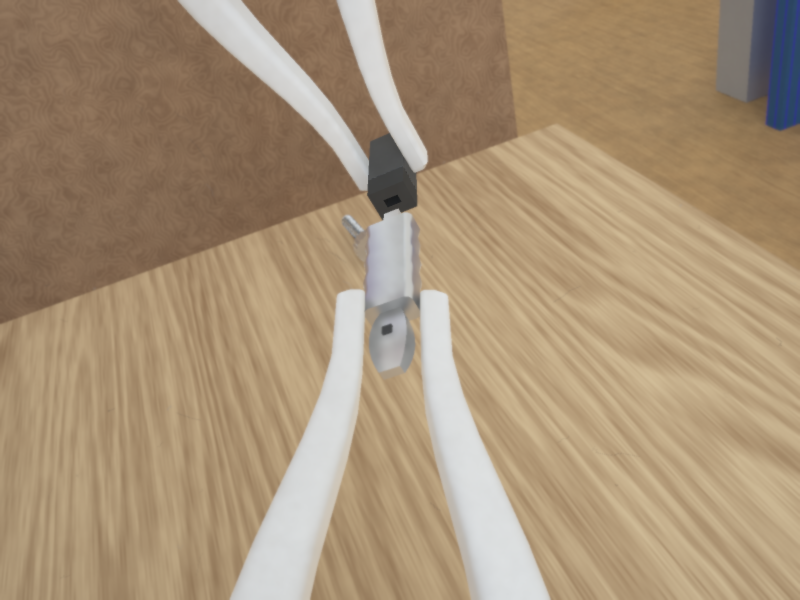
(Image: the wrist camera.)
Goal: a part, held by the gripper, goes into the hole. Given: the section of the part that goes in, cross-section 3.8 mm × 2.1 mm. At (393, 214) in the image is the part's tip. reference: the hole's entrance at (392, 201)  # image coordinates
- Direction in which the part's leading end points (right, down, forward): [0.00, -0.67, 0.74]

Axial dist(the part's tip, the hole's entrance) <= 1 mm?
No
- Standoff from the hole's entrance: 27 mm
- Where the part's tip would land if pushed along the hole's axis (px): (393, 153)

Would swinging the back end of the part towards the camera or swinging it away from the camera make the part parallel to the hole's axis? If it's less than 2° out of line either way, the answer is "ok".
ok

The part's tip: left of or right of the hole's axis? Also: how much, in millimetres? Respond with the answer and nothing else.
0 mm

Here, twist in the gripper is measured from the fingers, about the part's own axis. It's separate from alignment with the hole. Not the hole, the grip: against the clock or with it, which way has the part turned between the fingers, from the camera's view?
against

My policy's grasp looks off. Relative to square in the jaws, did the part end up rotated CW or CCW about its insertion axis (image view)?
CCW

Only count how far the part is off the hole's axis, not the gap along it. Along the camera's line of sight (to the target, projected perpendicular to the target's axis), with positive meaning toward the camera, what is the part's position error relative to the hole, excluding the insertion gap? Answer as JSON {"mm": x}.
{"mm": 15}

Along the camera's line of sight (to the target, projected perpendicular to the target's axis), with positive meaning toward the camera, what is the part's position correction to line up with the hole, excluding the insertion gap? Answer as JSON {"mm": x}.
{"mm": -15}

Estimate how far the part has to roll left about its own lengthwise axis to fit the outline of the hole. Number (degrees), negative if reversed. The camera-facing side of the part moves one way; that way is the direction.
+1
